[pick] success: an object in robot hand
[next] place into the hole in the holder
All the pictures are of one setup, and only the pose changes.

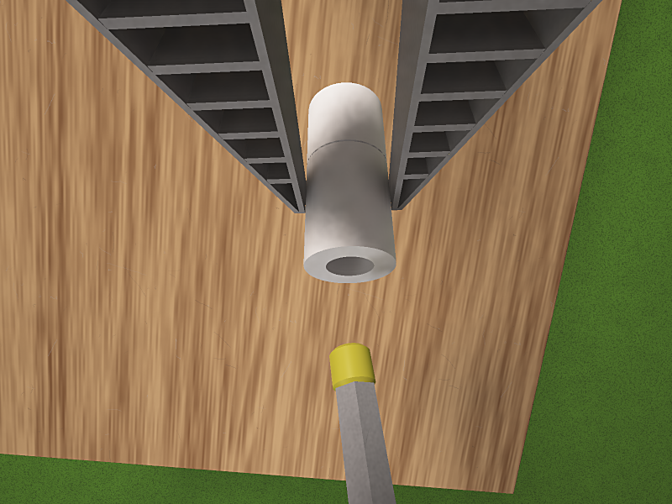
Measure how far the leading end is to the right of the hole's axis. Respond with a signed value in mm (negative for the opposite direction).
-0.8

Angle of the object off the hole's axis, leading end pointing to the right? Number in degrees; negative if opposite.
-7

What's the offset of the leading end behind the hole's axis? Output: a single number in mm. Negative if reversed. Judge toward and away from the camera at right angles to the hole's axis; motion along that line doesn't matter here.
+3.3

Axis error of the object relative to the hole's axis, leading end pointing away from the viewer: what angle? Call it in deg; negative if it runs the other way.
+14

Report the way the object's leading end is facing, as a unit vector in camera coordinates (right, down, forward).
[-0.12, -0.75, 0.64]

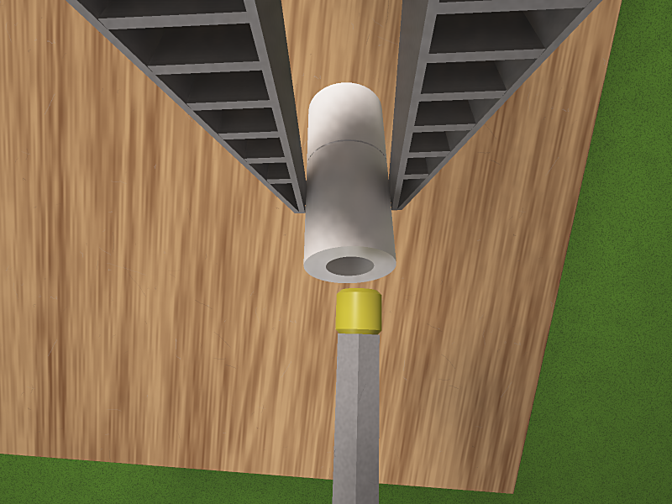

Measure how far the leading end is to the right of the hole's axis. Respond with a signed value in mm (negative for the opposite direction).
+2.1

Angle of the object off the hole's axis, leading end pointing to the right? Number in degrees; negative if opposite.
+3

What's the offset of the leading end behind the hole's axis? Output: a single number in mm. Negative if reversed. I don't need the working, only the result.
-11.9

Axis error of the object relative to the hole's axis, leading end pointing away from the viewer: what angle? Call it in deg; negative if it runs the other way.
-12

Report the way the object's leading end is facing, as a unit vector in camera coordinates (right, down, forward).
[0.03, -0.97, 0.26]

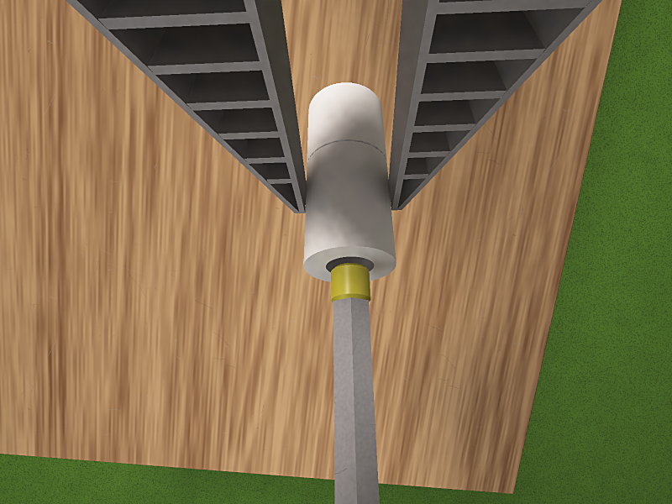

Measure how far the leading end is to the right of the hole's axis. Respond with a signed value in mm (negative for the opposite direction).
0.0

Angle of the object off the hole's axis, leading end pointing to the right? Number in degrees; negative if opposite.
0

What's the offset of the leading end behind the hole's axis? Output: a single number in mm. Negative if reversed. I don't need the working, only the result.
0.0

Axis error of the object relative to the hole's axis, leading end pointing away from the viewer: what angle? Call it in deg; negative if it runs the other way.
0

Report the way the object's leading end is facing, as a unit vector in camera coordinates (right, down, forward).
[-0.02, -0.89, 0.45]

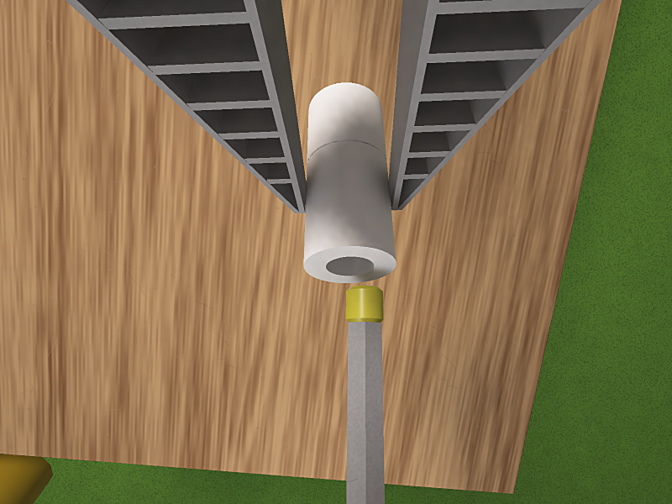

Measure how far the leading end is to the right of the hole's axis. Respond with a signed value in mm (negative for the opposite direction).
+3.8

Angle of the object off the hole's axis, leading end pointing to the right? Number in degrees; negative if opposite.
+2

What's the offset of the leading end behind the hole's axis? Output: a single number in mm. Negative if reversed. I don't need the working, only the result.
+6.3

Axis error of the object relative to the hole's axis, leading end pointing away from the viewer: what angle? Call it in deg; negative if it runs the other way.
-10

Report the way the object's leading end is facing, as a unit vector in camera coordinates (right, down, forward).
[0.02, -0.96, 0.29]

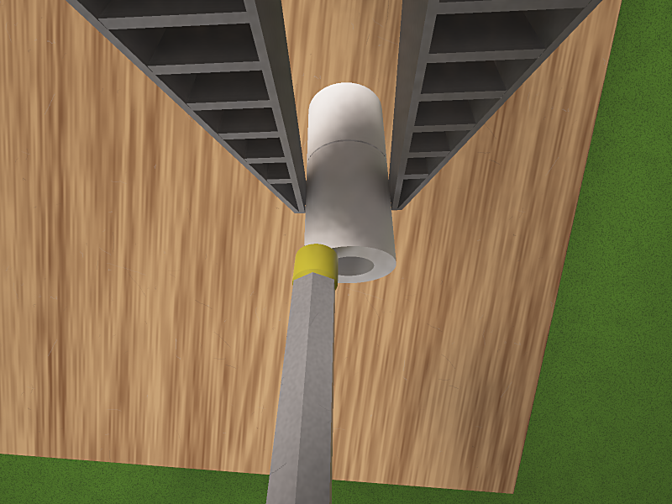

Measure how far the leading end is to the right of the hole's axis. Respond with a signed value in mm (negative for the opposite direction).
-8.6

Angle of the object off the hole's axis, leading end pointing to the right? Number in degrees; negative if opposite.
+1

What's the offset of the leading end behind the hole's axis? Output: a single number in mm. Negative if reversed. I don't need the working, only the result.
-10.4

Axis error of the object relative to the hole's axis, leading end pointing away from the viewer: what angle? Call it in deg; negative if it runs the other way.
+18

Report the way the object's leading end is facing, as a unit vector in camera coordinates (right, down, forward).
[0.00, -0.70, 0.71]

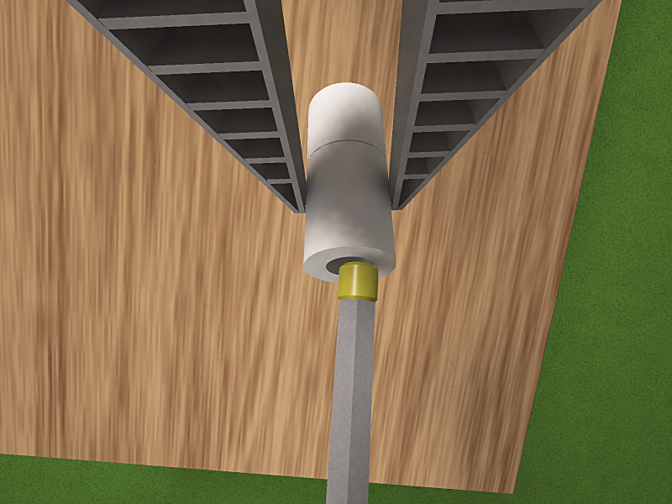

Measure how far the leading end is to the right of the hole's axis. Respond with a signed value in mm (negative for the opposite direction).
+2.5

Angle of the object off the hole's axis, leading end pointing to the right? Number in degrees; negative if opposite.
+5

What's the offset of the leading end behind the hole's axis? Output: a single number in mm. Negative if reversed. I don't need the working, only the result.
-2.4

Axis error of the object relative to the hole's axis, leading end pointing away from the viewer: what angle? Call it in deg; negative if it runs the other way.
-9

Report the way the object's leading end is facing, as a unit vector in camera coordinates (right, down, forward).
[0.07, -0.95, 0.30]

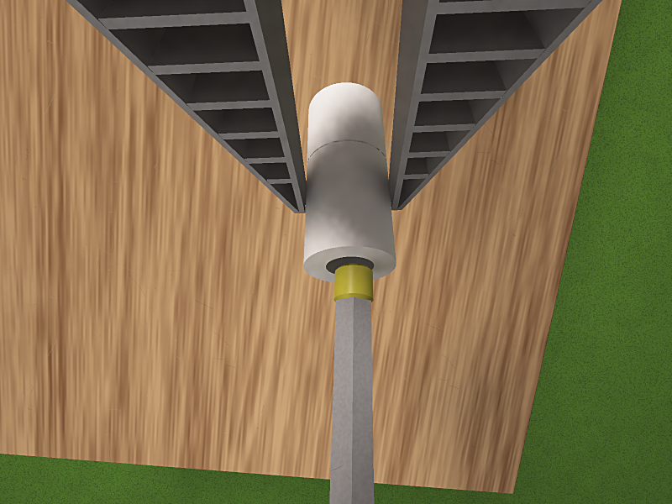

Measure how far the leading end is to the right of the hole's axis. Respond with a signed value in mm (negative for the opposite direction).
+1.1

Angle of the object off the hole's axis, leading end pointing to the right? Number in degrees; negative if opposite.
+2

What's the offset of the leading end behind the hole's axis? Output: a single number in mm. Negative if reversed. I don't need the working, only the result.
+1.3

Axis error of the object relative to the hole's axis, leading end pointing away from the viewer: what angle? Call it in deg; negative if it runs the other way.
+1

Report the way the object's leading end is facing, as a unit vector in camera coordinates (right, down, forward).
[0.03, -0.89, 0.46]

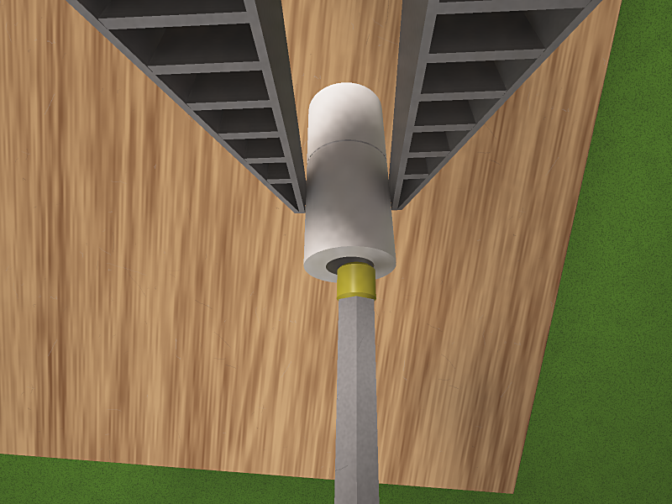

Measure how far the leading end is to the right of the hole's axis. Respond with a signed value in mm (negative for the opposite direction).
+1.8

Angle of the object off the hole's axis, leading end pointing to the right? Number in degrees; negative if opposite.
+2

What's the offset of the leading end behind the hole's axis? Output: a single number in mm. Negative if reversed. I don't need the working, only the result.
+0.4

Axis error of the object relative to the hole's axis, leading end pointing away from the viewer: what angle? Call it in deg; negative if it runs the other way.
0

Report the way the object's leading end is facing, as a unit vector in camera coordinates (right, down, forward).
[0.02, -0.89, 0.45]
